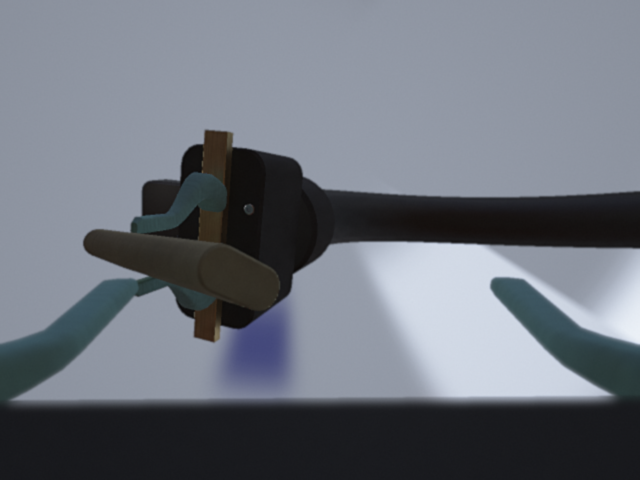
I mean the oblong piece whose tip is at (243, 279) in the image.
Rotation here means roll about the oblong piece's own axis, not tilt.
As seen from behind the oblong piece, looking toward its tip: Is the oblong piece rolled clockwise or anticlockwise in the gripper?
anticlockwise
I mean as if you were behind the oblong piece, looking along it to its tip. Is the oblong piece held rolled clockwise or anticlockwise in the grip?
anticlockwise
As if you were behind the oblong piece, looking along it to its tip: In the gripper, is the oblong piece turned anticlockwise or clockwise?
anticlockwise
